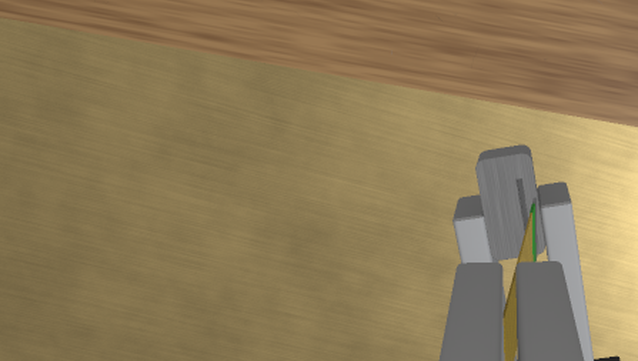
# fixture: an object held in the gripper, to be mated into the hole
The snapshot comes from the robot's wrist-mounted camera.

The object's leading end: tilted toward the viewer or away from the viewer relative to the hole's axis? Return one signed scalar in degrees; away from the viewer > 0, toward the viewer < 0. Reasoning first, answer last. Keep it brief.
Leading end at x=535, y=227
50 mm back along its center line: x=511, y=328
If it were straight, that would be at x=541, y=297
The difference has a component of 31.3 px away from the viewer
At about 4.27 px/mm, that's 31.3 / 4.27 = 7.3 mm
Its back end leans asin(7.3 / 50) = 8° that way, so its leading end points toward the viewer
Final answer: -8

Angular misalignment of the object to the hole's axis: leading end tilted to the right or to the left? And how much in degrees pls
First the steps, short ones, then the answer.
Leading end at x=535, y=227
50 mm back along its center line: x=511, y=328
If it were straight, that would be at x=541, y=297
The difference has a component of 31.5 px to the left
At about 4.64 px/mm, that's 31.5 / 4.64 = 6.8 mm
Its back end leans asin(6.8 / 50) = 8° that way, so its leading end points to the right
Final answer: Right, 8°

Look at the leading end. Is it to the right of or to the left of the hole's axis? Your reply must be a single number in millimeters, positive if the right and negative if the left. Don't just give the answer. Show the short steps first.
Leading end at x=535, y=227, hole at x=523, y=209
Gap along the axis ≈ 19.5 mm
Pushed straight in, it lands at x=534, y=209
Its miss has a component of 10.2 px to the right
Scale that way ≈ 3.14 px/mm
Offset = 10.2 / 3.14 = 3.2 mm
Final answer: 3.2

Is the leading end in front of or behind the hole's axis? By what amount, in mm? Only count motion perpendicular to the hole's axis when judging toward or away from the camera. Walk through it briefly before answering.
Leading end at x=535, y=227, hole at x=523, y=209
Gap along the axis ≈ 19.5 mm
Pushed straight in, it lands at x=534, y=209
Its miss has a component of 0.6 px away from the viewer
Scale that way ≈ 3.02 px/mm
Offset = 0.6 / 3.02 = 0.2 mm
Final answer: Behind, 0.2 mm

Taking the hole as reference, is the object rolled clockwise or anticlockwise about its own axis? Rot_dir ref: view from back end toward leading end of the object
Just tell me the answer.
Clockwise

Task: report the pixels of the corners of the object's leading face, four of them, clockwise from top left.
x=533, y=197, x=536, y=197, x=537, y=256, x=534, y=256

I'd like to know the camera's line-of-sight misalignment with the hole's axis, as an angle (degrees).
16°

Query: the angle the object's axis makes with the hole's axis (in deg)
12°
